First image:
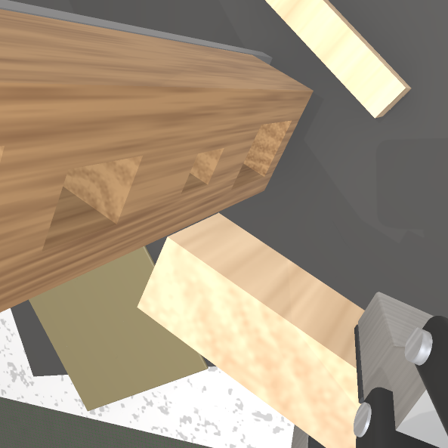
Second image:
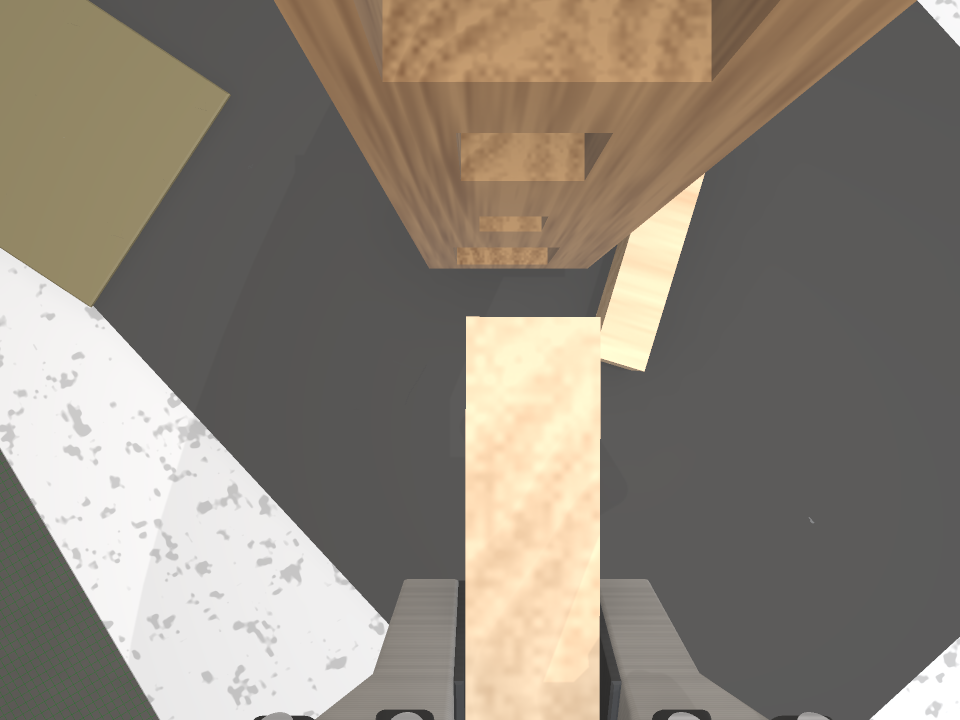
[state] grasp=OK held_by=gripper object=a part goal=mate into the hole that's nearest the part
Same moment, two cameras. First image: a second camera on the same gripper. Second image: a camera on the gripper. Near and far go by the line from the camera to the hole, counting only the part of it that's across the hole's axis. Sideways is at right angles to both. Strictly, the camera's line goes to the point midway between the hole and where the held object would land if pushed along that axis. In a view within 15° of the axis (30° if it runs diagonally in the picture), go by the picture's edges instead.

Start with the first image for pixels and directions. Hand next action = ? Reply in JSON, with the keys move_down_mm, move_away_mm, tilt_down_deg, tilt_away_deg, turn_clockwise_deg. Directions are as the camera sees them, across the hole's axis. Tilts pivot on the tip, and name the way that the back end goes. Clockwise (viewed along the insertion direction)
{"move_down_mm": 0.5, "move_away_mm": -0.6, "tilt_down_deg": 0, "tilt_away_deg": 0, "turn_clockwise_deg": 0}
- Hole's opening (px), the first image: [95, 200]
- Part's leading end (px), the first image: [180, 257]
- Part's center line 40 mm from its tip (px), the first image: [323, 357]
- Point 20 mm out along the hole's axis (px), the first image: [159, 245]
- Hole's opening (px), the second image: [527, 159]
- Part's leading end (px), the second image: [527, 320]
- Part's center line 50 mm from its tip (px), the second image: [527, 631]
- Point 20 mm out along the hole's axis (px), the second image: [527, 286]
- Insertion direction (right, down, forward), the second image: [0.00, -1.00, -0.01]
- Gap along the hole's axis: 25.5 mm
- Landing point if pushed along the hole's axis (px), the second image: [527, 161]
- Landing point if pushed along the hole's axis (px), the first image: [98, 199]
